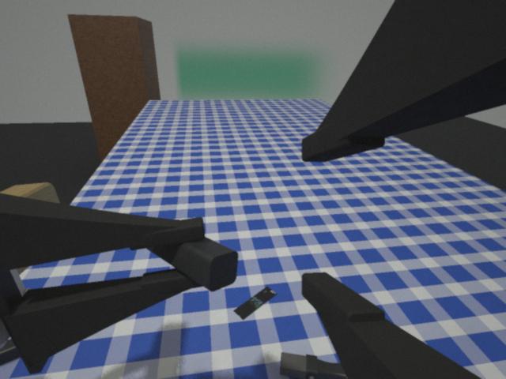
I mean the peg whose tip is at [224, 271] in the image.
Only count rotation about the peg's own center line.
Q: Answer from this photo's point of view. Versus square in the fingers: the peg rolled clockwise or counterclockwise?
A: Clockwise

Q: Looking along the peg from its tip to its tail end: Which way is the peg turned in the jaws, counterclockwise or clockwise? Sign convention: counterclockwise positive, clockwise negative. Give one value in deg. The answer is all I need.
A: -14.9
